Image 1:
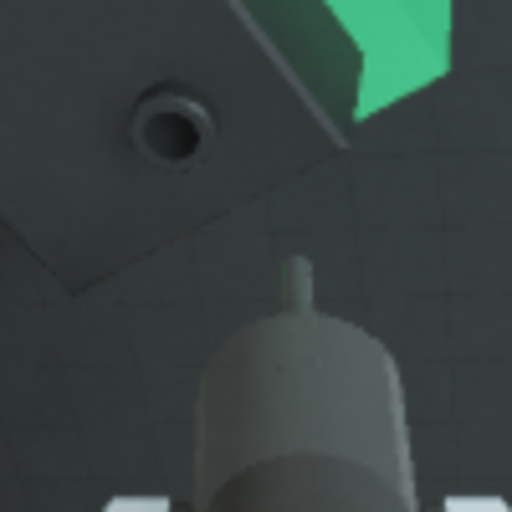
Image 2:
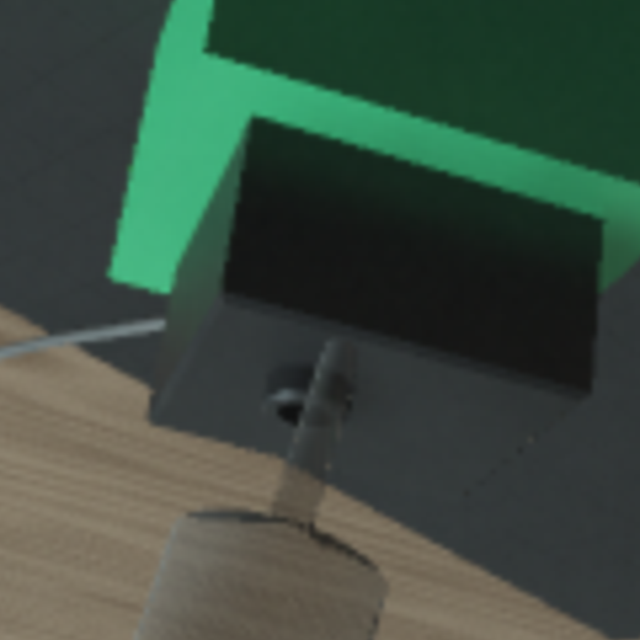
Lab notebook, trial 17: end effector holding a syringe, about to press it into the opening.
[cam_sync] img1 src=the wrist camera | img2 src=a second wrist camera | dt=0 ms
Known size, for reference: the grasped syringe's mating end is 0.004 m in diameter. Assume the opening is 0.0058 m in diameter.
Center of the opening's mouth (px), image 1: (171, 136)
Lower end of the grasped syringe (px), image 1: (295, 268)
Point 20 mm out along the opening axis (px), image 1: (132, 248)
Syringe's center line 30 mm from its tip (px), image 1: (302, 450)
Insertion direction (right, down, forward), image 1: [0.10, -0.58, 0.80]
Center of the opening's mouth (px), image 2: (305, 415)
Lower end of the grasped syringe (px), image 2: (343, 349)
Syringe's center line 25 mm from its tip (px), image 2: (268, 593)
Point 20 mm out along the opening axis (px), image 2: (278, 596)
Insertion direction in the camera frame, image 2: [0.16, -0.91, 0.38]
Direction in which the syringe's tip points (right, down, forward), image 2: [0.29, -0.86, 0.42]
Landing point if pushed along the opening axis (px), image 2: (345, 330)
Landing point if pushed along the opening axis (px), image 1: (297, 257)
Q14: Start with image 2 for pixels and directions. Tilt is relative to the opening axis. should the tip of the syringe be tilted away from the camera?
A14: no
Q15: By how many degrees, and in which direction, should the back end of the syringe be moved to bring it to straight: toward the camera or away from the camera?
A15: 3°, away from the camera
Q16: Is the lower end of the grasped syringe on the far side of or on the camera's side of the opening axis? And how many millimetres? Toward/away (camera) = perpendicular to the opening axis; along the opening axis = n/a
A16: Camera's side, 19.3 mm
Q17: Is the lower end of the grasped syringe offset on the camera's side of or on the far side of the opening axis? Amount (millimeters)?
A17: Camera's side, 19.3 mm
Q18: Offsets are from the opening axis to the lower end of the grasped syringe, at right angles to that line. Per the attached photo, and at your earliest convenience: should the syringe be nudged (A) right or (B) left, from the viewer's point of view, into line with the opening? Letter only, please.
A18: B
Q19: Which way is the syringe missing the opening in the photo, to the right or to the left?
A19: It's missing it to the right.
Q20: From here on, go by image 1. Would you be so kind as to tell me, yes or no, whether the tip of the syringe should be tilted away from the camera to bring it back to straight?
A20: No
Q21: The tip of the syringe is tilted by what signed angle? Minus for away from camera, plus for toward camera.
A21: -5°
